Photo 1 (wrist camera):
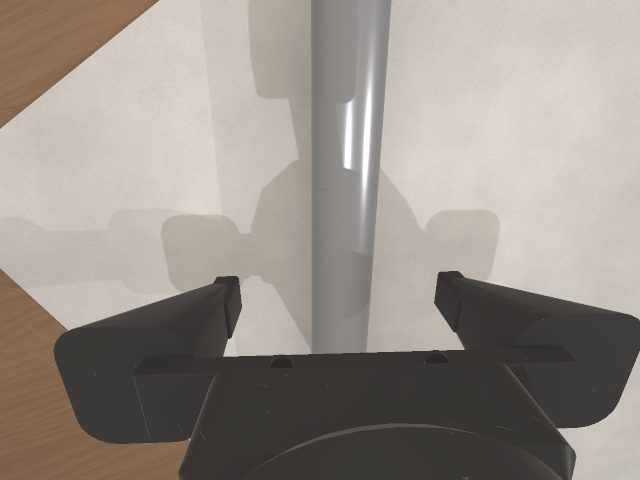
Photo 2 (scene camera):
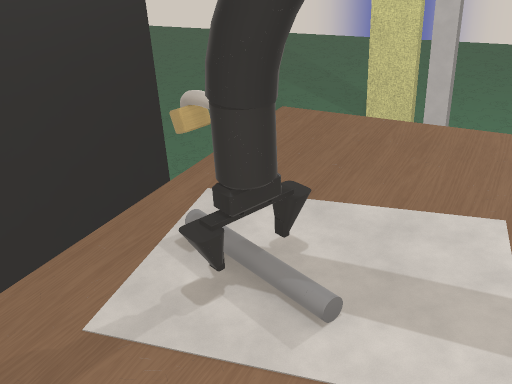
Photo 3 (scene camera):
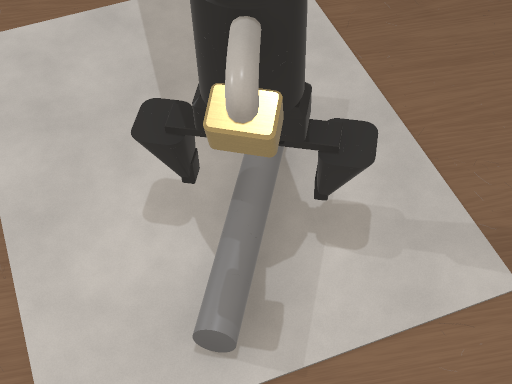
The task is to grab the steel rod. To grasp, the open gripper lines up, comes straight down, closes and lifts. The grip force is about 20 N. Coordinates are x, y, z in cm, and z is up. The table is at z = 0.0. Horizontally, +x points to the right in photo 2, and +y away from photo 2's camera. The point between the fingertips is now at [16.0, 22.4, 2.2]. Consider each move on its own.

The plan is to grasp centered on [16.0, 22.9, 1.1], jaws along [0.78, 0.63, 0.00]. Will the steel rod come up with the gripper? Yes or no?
Yes

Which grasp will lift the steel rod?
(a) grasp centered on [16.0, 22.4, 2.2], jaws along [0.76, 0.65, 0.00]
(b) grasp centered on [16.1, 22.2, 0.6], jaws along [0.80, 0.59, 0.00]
(b)

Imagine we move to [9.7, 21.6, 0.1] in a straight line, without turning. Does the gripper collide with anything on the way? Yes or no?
Yes

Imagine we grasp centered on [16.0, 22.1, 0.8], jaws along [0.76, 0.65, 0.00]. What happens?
It's held firmly, and lifts cleanly.

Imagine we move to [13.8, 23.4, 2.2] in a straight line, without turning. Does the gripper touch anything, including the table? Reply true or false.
false

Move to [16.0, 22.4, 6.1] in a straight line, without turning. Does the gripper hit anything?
No.

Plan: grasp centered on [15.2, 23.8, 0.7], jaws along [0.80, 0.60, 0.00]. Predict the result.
It's held firmly, and lifts cleanly.

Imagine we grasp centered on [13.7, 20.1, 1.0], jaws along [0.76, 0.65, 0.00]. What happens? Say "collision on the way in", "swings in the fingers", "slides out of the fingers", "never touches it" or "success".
collision on the way in

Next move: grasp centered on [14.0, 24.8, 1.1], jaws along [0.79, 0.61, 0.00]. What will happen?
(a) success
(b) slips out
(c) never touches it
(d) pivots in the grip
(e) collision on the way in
d

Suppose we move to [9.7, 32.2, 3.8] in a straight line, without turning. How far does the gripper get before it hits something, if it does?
All the way
